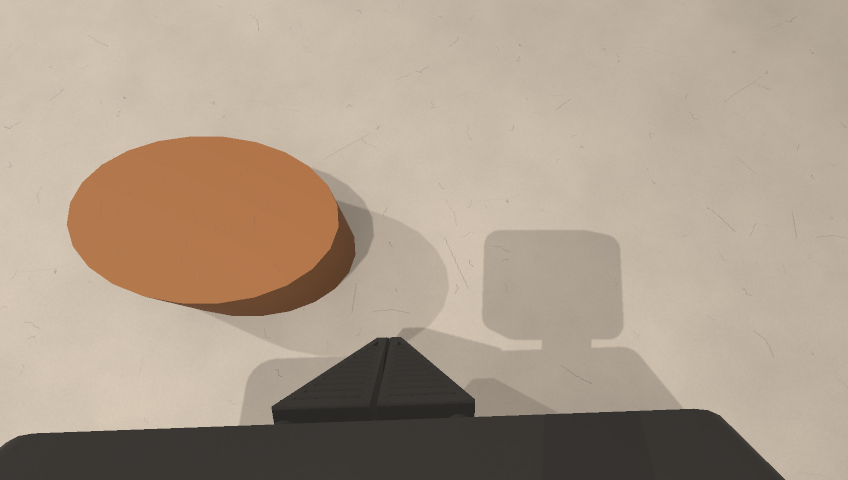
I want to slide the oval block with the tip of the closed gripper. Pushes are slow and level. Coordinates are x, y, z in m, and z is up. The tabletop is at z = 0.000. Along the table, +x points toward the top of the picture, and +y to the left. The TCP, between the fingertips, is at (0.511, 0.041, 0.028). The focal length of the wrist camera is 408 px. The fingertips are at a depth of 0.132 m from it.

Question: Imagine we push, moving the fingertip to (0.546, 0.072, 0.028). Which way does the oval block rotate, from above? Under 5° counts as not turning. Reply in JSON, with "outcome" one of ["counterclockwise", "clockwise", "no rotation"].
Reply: {"outcome": "counterclockwise"}
